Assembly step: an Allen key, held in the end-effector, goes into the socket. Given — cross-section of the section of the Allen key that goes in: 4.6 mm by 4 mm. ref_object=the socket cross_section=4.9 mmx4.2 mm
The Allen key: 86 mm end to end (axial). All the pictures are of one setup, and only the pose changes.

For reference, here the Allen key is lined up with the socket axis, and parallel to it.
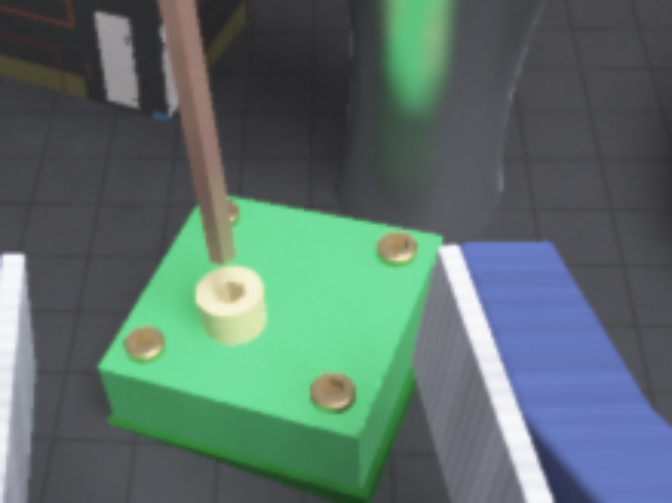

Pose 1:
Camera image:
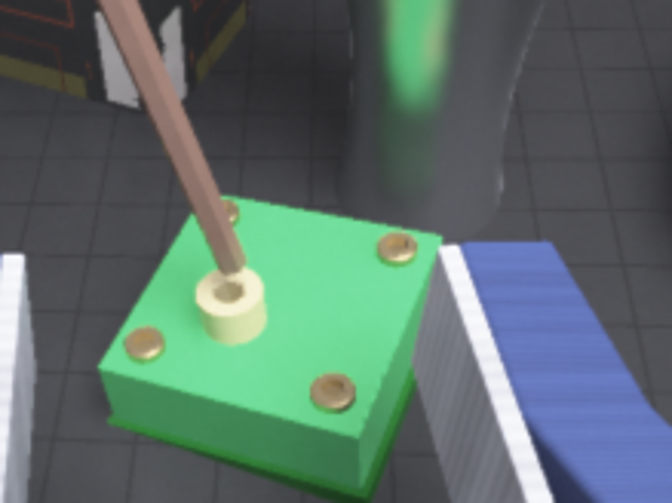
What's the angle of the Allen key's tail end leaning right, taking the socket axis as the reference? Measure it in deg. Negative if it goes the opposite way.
-11
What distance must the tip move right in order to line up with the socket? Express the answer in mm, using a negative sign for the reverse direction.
-1.3
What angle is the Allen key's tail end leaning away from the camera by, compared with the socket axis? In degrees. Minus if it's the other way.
5
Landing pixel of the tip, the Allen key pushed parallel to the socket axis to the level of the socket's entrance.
(238, 292)

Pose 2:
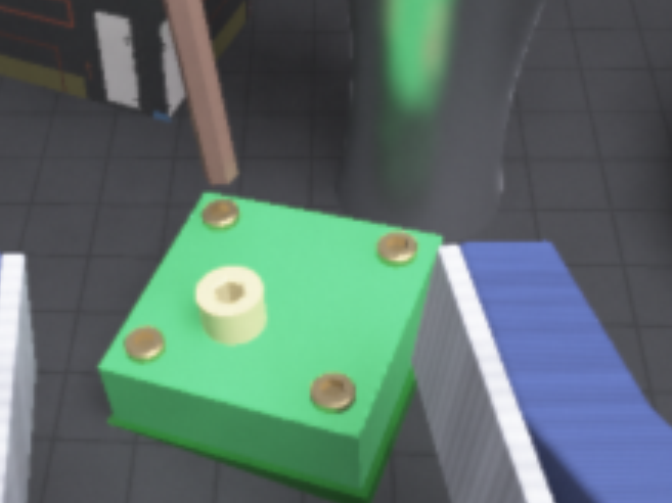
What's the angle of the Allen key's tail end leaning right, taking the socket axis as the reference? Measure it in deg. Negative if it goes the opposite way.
-2
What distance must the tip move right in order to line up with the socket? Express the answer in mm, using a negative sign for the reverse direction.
-1.8
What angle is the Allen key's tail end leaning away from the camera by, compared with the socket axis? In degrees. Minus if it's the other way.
2
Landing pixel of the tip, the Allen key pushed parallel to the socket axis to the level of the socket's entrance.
(238, 274)

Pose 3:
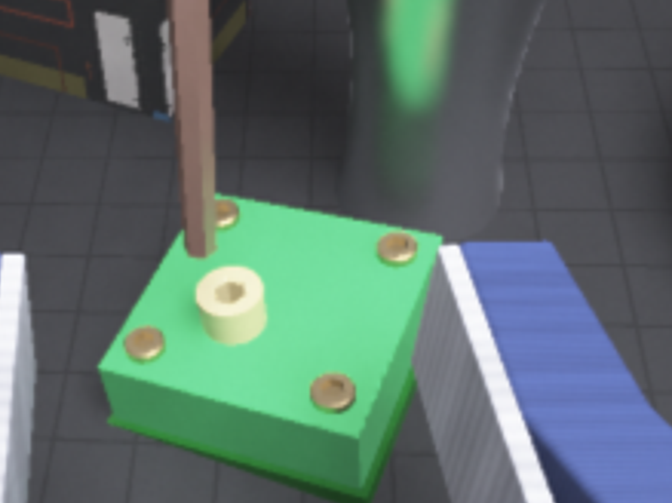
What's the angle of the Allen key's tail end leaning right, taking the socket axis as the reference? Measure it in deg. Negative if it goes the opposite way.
6
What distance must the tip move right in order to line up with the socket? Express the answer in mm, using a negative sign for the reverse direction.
2.8
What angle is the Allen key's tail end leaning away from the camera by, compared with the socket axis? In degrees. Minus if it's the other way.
-1
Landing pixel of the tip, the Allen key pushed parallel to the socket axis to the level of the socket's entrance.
(215, 327)

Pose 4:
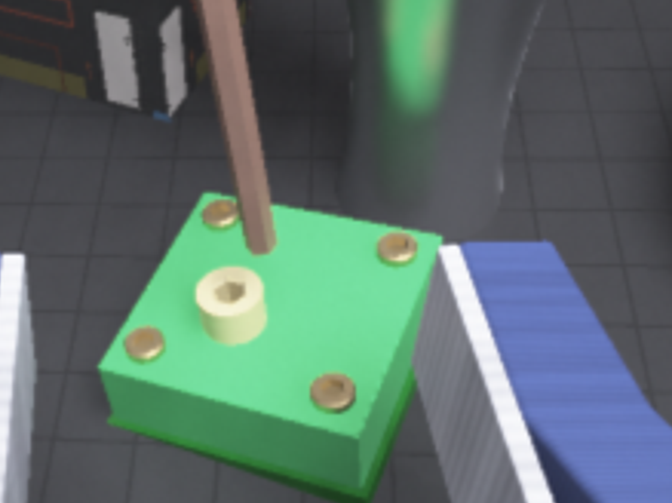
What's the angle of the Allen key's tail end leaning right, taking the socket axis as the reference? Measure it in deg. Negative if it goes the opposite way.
-2
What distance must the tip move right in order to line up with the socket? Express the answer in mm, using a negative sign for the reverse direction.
-5.6
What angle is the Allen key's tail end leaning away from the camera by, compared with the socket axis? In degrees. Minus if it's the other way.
3
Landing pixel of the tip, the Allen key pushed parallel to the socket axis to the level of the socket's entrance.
(268, 293)

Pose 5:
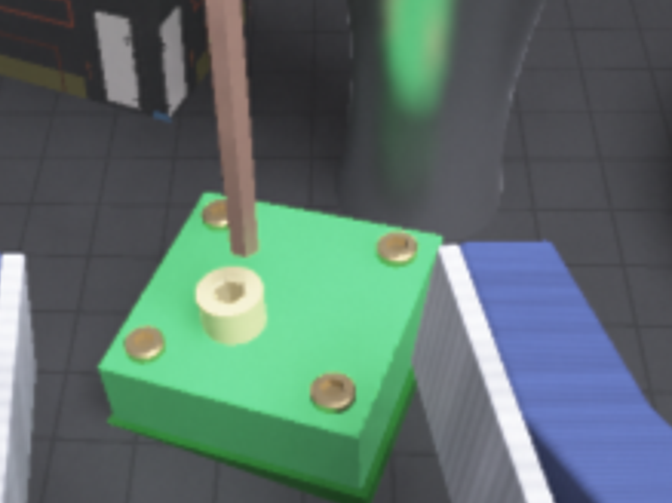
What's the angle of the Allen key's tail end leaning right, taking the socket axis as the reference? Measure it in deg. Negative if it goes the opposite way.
3
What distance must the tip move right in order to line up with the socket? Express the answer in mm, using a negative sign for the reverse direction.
-3.2
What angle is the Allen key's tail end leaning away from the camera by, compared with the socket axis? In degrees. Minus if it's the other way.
5
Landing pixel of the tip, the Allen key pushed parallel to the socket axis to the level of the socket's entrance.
(251, 293)

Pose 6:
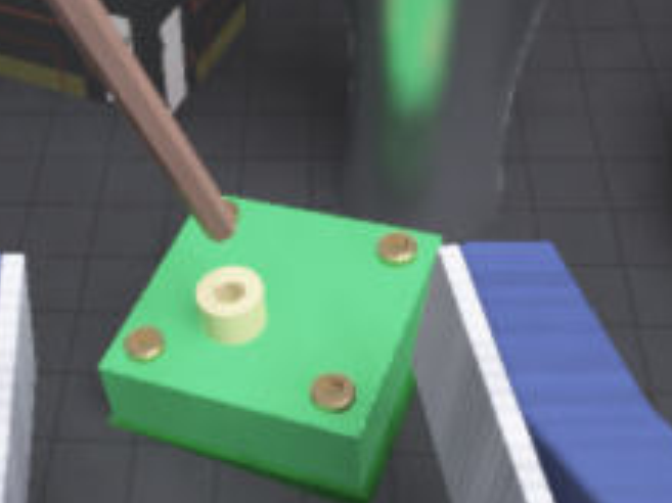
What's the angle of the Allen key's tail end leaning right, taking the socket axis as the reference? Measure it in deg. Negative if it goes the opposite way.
-15
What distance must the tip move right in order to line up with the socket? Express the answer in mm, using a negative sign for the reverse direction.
-0.7
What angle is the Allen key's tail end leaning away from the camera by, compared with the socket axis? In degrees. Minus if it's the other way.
-6
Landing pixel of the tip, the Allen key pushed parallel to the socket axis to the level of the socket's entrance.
(238, 320)

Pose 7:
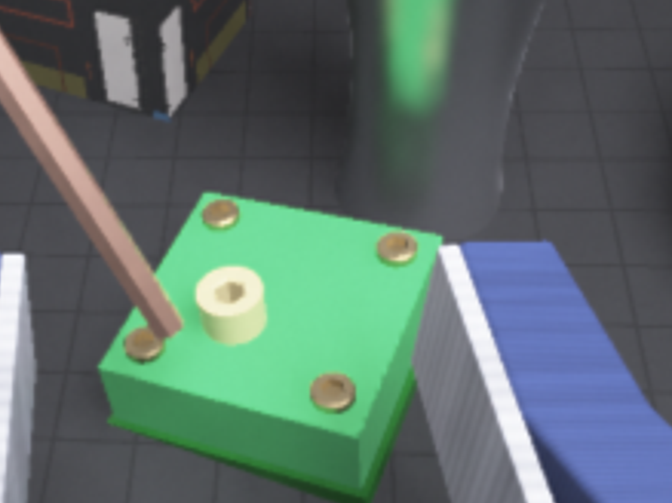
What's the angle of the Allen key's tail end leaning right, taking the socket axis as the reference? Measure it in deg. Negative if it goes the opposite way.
-16
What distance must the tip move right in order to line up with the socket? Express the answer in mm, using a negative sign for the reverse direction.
9.2
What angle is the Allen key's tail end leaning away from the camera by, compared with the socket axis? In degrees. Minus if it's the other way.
12
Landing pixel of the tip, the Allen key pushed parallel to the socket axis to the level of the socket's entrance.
(179, 365)
